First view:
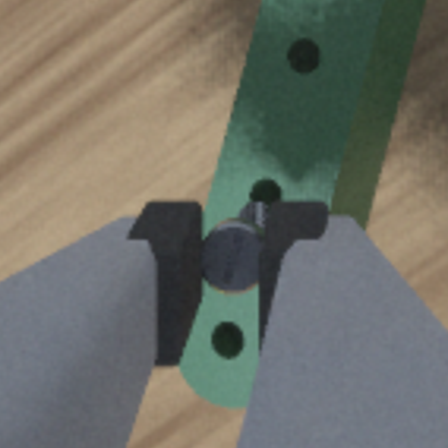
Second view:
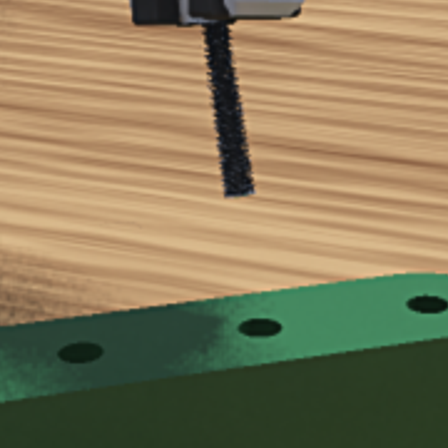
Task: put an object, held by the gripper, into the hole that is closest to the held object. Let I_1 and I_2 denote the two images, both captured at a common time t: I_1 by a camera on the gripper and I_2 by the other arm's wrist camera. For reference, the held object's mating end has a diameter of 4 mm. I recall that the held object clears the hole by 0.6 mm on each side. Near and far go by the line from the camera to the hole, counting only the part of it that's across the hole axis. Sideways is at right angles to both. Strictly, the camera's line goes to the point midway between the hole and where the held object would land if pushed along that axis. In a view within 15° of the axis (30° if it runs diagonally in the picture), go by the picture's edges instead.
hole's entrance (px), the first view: (266, 196)
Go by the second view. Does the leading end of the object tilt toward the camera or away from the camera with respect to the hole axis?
toward
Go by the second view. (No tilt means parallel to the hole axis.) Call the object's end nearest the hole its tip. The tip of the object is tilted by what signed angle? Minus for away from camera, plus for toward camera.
+13°
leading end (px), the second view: (240, 195)
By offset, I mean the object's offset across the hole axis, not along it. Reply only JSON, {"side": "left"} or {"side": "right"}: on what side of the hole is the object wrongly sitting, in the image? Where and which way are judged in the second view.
{"side": "left"}
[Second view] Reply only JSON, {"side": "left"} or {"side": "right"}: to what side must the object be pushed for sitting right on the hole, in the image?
{"side": "right"}
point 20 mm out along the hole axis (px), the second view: (258, 166)
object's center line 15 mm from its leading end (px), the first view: (242, 241)
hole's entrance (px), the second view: (260, 327)
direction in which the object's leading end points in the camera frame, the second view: [0.14, 0.99, 0.06]
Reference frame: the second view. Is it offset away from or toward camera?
Away
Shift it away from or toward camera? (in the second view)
Toward
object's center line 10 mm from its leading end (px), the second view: (227, 110)
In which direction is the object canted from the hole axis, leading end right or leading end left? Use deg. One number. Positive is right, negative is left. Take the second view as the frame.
8
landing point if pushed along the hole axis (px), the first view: (291, 197)
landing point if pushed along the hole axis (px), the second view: (241, 315)
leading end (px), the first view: (254, 216)
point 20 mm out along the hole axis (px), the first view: (212, 222)
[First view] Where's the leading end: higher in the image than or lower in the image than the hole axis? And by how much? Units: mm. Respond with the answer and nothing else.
2 mm lower
